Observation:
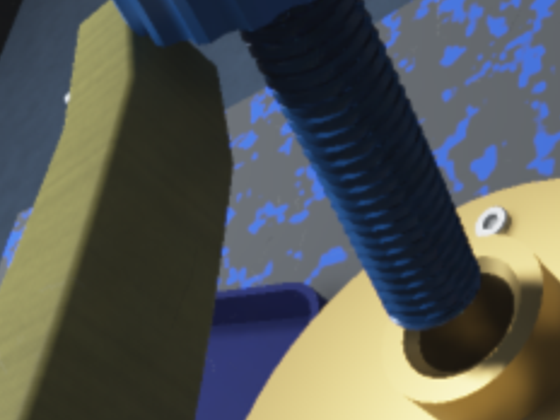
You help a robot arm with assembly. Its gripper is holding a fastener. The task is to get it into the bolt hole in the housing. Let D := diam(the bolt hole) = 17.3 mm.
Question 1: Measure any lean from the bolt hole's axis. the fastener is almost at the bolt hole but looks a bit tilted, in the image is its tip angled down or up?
its tip is angled down.
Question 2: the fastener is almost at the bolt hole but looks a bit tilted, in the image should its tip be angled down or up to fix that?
its tip should be angled up.
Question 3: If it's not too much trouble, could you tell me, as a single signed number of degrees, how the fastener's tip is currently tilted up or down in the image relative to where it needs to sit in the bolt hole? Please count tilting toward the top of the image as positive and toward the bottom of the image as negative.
-15°
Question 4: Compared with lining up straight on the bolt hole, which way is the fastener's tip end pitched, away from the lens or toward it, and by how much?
Away from the lens, 2°
